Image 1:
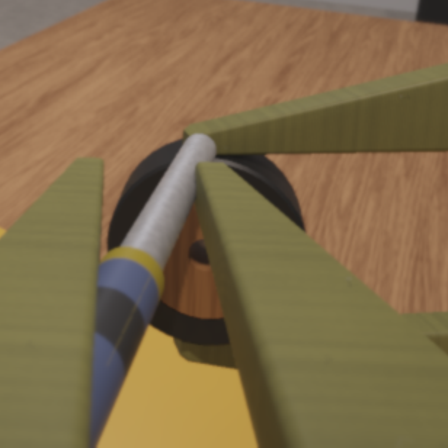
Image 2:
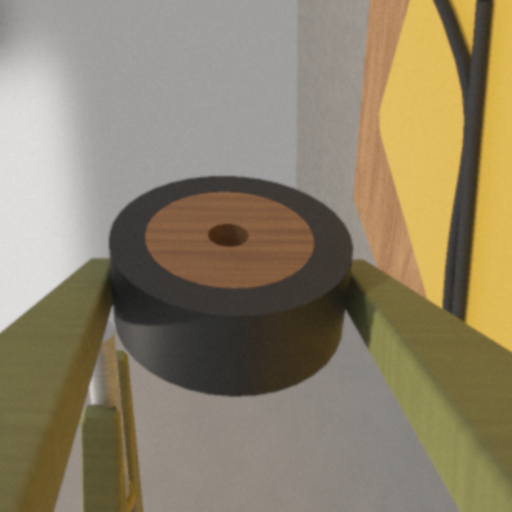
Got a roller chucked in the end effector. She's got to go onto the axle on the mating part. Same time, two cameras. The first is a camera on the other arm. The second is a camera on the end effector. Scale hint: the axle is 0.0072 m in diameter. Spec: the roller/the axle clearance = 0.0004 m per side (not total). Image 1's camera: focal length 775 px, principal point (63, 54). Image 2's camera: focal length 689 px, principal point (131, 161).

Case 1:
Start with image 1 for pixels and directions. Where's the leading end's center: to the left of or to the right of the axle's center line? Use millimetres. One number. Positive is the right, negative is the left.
10.2

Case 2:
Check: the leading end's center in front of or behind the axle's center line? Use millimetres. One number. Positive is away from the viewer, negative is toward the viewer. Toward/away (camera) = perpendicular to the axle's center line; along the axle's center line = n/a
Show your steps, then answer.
Image 1: leading end at (205, 255), axle at (199, 149)
Image 2: leading end at (225, 312), axle at (97, 330)
Let g be the gap along the axis, d the offset away from image 1's camera, and s the offset to the right in image 1
s ≈ 10.2 mm
In image 1 it looks -21.2 mm out along the axis: 0.32 g - 0.94 d + 0.09 s = -21.2
In image 2 it looks 0.0 mm out along the axis: 0.67 g + 0.09 d - 0.74 s = 0.0
Solving: g = 7.8 mm, d = 26.2 mm
=> 26.2

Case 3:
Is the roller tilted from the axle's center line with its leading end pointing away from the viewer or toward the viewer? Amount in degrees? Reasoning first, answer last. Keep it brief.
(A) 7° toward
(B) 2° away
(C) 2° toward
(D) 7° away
Leading end at (205, 255)
10 mm back along its center line: (206, 238)
If it were straight, that would be at (211, 238)
The difference has a component of 1.4 px away from the viewer
At about 3.74 px/mm, that's 1.4 / 3.74 = 0.4 mm
Its rear end leans asin(0.4 / 10) = 2° that way, so its leading end points toward the viewer
=> C

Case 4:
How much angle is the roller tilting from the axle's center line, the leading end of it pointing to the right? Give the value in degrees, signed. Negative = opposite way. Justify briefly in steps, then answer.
Leading end at (205, 255)
10 mm back along its center line: (206, 238)
If it were straight, that would be at (211, 238)
The difference has a component of 4.2 px to the left
At about 4.2 px/mm, that's 4.2 / 4.2 = 1.0 mm
Its rear end leans asin(1.0 / 10) = 6° that way, so its leading end points to the right
=> 6
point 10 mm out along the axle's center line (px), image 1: (206, 137)
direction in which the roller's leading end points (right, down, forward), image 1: [-0.21, 0.17, -0.96]
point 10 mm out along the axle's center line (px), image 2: (94, 297)
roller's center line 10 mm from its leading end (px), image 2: (227, 274)
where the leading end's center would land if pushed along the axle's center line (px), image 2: (224, 337)
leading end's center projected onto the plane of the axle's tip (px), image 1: (200, 268)
